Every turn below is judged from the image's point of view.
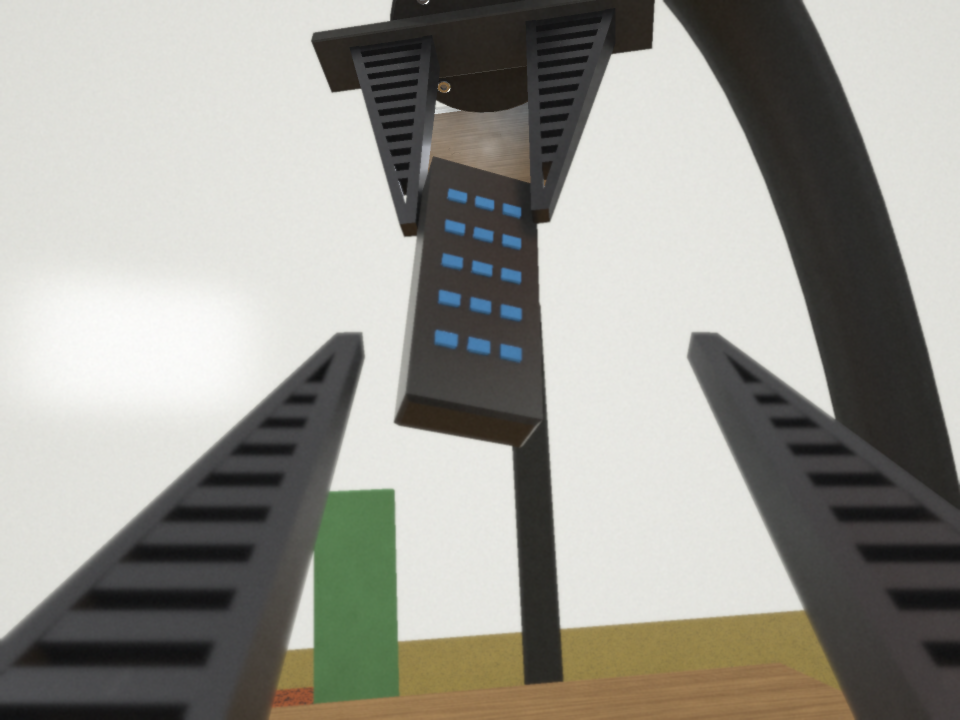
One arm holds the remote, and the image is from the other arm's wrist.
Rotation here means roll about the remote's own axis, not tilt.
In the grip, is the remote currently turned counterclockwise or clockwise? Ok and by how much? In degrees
26.8 degrees clockwise
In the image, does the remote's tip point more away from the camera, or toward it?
Toward
